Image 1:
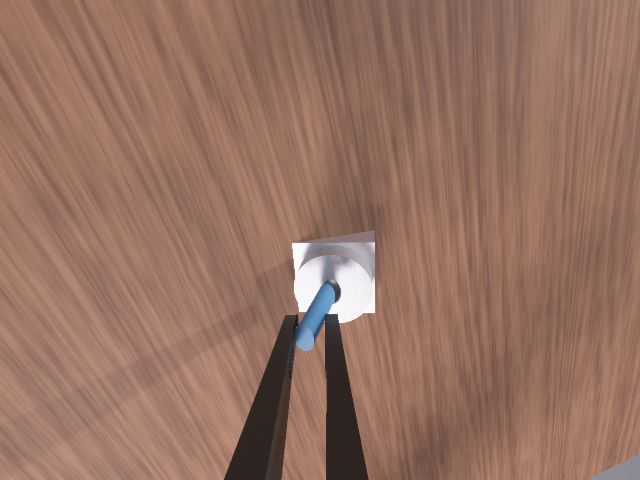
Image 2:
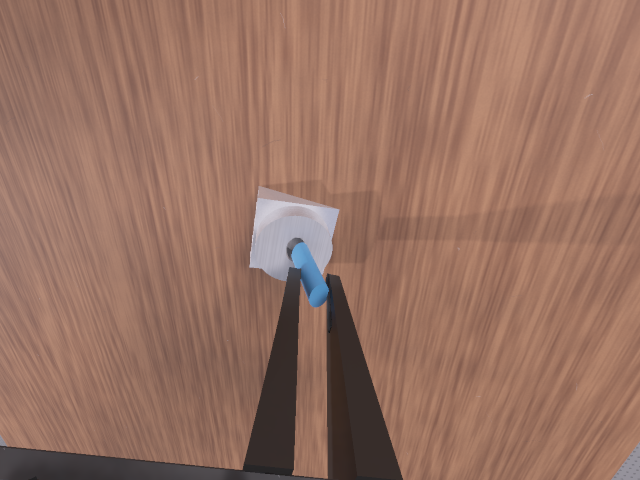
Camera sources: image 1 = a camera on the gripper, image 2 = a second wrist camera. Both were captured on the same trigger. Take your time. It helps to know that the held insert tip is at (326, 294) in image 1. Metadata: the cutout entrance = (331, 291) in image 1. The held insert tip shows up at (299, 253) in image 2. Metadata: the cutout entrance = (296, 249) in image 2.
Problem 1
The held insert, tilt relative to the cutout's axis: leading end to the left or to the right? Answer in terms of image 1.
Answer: Right
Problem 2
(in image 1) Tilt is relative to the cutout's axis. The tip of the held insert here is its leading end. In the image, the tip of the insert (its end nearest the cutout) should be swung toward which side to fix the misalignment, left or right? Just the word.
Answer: left
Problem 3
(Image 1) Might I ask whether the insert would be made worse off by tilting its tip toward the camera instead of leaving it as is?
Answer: Yes
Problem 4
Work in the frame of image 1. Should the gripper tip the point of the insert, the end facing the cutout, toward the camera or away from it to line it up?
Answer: Away from it
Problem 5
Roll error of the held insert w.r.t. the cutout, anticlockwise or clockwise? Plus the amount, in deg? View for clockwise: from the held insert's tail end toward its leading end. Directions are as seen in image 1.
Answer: 1° clockwise
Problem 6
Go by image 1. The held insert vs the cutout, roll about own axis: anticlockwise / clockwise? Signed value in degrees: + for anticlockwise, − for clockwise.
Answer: -1
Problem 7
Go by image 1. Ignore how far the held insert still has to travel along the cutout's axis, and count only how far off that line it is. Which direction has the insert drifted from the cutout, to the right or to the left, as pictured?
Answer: It has drifted to the left.
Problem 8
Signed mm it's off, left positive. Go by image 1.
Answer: 2 mm
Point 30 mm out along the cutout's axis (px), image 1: (324, 329)
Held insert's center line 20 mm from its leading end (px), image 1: (314, 318)
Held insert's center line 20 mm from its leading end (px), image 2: (310, 276)
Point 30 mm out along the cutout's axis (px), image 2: (299, 285)
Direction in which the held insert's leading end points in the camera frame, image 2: [-0.29, -0.51, 0.81]
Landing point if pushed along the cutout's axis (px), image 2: (299, 250)
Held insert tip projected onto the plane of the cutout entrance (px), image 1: (327, 291)
